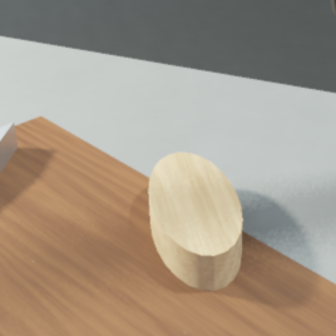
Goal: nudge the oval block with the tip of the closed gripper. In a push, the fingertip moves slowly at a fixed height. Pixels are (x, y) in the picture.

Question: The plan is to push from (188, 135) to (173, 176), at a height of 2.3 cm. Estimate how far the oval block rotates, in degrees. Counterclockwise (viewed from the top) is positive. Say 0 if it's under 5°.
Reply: 8
